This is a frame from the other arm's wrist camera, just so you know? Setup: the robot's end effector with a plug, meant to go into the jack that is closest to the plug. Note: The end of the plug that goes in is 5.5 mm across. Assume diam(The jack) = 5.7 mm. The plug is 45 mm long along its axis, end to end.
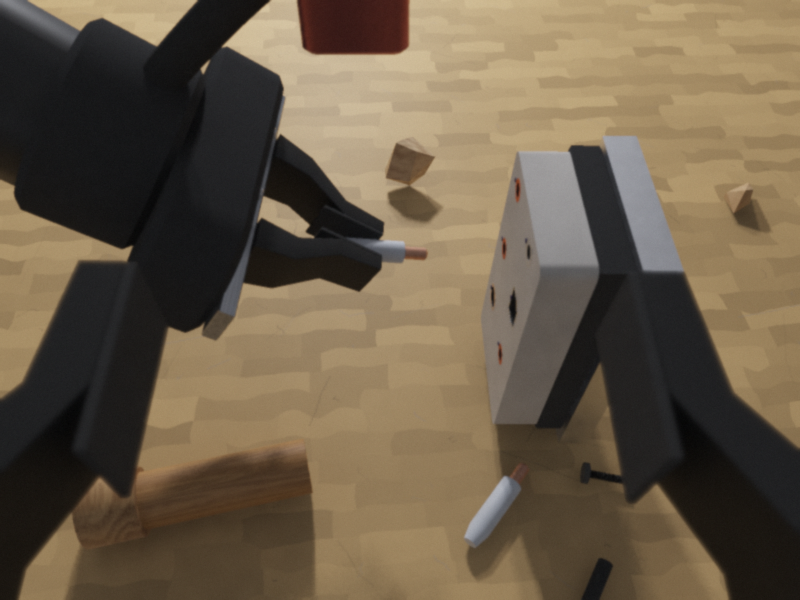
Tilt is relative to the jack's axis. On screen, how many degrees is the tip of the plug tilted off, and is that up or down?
3°, down

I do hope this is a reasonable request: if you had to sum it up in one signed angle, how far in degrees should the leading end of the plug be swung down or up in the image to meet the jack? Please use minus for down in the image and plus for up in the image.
+3°

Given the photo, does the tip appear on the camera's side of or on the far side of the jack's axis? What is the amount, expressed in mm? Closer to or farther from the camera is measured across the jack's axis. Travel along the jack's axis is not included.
Can't tell exactly from this view: probably between 0.0 mm and 10.0 mm to the far side. I'd look again from closer, or from another side.

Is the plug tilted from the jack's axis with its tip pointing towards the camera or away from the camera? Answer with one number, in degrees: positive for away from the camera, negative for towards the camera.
14

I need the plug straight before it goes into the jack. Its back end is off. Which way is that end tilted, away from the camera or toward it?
Toward the camera.
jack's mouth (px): [504, 248]
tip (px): [426, 254]
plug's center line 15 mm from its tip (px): [393, 252]
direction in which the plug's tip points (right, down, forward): [0.96, 0.04, 0.28]
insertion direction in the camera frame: [1.00, 0.00, 0.04]
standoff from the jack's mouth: 32.9 mm
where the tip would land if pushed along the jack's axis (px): [501, 254]
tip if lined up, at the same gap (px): [427, 248]
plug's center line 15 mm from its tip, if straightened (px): [391, 254]
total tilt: 14°
